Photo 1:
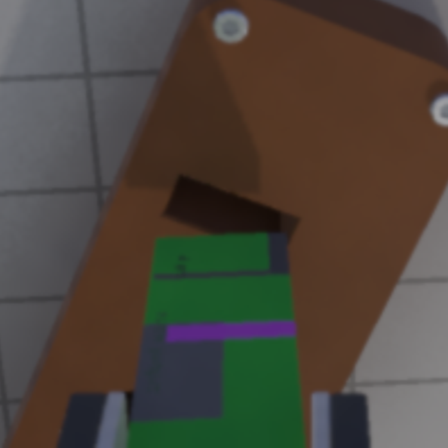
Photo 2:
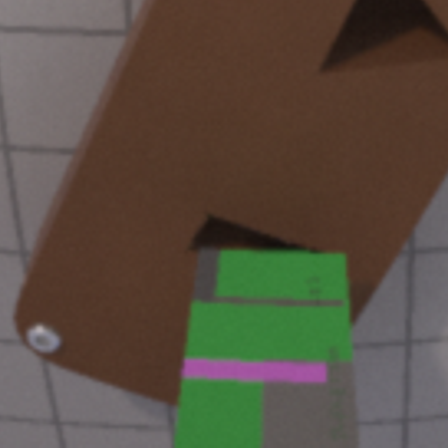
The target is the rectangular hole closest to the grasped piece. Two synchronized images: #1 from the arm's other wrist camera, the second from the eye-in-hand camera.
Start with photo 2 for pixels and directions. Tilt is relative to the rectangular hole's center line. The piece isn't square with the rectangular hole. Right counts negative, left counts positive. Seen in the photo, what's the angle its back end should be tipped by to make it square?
-3°
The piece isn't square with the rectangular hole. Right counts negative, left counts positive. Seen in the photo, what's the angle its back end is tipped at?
3°
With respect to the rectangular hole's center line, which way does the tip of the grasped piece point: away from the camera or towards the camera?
Towards
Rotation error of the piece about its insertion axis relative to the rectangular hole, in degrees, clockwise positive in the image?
-23
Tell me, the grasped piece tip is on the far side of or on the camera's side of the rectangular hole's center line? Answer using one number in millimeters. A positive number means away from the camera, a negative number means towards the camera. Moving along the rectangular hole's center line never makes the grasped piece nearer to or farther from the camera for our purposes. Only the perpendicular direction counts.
-2.4
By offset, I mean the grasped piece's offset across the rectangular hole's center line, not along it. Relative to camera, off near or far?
Near
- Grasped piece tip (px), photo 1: (221, 256)
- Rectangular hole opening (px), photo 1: (230, 216)
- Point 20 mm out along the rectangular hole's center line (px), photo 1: (222, 303)
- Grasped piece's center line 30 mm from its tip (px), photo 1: (218, 401)
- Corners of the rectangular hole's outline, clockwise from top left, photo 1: (179, 175), (298, 218), (280, 256), (162, 214)
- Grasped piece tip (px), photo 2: (271, 270)
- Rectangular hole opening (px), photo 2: (263, 256)
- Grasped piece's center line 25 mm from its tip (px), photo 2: (268, 409)
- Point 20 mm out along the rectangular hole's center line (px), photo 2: (267, 352)
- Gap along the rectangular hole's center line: 6.2 mm
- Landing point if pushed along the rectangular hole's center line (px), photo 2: (270, 243)
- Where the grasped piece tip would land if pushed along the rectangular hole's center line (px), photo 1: (224, 230)
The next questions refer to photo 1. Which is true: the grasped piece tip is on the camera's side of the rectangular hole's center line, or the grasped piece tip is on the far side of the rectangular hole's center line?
Far side
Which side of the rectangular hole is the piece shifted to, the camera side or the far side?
The far side, 2.5 mm.
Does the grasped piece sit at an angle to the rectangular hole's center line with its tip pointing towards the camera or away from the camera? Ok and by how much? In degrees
Away, 3 deg
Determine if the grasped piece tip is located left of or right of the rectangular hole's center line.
Left
